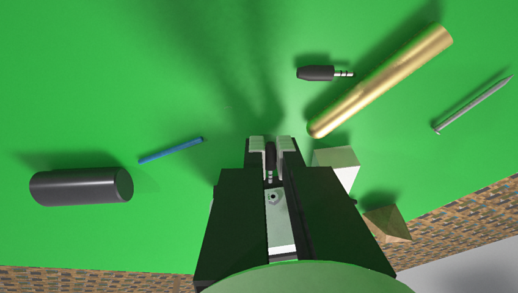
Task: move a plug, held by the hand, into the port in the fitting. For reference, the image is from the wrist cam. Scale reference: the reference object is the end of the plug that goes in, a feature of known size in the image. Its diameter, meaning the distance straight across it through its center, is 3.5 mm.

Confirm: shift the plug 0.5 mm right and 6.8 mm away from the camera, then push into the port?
No. That move goes the wrong way. Swing the plug's back end 8° left and 21° towards the camera, pivoting on its leading end. Shift the plug 0.5 mm right and 6.8 mm towards the camera. Then slide it straight in.
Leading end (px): (270, 182)
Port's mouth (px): (273, 196)
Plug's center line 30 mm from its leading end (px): (270, 149)
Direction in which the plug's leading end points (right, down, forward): [0.01, 0.90, 0.44]
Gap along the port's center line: 10.6 mm
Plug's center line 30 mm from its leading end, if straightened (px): (266, 159)
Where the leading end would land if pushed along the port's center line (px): (271, 189)
